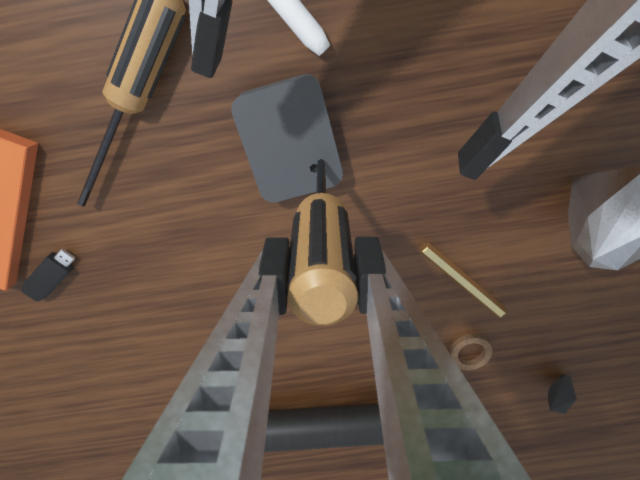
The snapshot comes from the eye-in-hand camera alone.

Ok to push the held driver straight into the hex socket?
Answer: Not yet. Tilt the held driver's back end 3° closer to the camera, pivoting on its tip. Roll it 15° counterclockwise, as seen from its back end. Shift the held driver 3 mm left and 3 mm farther from the camera. Then guide it straight in.
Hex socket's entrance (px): (314,168)
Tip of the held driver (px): (321,162)
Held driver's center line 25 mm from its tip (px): (321,182)
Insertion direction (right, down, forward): [-0.03, -0.44, 0.90]
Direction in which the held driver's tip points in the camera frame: [0.00, -0.48, 0.88]
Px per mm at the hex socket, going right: 2.1
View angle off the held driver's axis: 19°
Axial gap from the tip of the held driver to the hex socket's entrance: 2 mm
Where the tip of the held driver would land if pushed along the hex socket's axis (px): (320,161)
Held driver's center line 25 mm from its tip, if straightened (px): (323,179)
